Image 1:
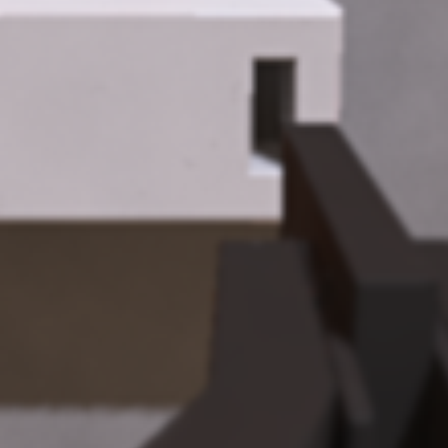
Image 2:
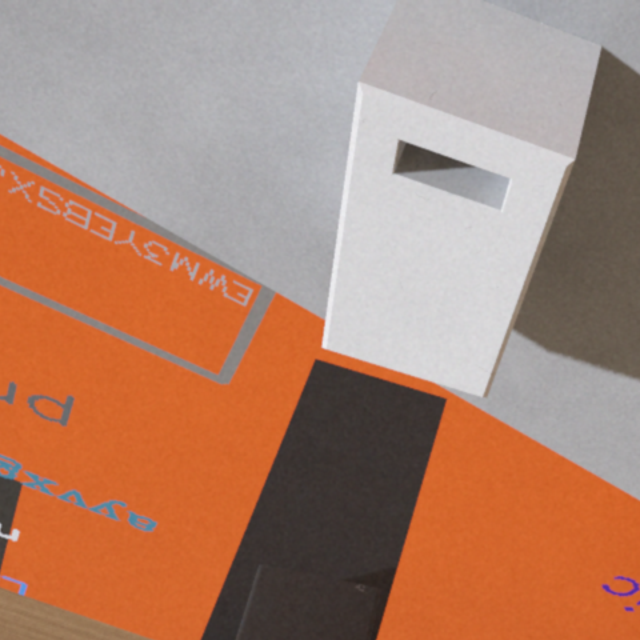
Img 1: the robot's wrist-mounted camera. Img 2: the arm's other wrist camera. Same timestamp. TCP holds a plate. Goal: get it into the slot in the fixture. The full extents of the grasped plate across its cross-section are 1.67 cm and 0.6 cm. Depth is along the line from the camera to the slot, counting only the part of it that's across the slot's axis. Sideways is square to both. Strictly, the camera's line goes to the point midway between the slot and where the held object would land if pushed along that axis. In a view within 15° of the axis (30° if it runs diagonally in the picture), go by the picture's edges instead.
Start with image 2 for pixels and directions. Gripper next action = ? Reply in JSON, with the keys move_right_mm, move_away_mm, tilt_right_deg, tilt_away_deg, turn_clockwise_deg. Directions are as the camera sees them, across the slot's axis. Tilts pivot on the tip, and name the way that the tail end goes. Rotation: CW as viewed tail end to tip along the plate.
{"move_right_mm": -0.2, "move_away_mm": 0.0, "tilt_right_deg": 0, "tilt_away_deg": 0, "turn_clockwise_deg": 0}
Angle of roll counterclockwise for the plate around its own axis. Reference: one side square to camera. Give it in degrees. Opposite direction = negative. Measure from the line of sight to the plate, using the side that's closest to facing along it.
4.3
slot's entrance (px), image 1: (273, 116)
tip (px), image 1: (306, 193)
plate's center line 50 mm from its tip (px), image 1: (379, 361)
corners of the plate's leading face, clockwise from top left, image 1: (282, 121), (335, 121), (330, 263), (278, 263)
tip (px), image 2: (379, 392)
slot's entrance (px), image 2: (451, 177)
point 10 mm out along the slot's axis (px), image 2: (436, 219)
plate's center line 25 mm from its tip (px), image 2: (321, 559)
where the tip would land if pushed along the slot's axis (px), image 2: (453, 177)
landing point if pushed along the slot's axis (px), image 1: (273, 117)
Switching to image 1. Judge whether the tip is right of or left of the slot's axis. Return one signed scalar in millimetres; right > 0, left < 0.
0
